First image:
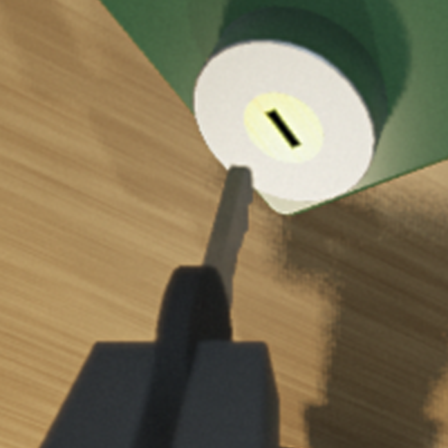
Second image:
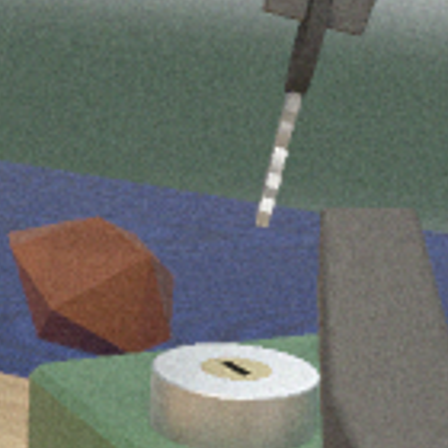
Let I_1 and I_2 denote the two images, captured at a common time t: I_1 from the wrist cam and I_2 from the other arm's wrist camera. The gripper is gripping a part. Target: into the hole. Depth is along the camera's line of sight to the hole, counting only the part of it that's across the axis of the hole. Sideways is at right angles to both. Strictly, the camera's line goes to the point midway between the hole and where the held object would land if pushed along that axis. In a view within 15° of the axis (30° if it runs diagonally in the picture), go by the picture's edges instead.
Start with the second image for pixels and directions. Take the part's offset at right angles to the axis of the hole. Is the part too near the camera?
No
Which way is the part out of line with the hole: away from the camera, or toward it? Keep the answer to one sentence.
It is out of line away from the camera.
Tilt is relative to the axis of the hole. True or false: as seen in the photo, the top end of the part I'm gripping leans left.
False
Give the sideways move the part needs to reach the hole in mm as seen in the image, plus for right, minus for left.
-2.3 mm
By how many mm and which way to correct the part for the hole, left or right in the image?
2.3 mm left
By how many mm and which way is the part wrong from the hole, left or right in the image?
2.3 mm right
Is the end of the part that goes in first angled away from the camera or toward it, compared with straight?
toward
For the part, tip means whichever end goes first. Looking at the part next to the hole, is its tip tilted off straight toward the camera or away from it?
Its tip is tilted off toward the camera.
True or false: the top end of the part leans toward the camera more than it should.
False
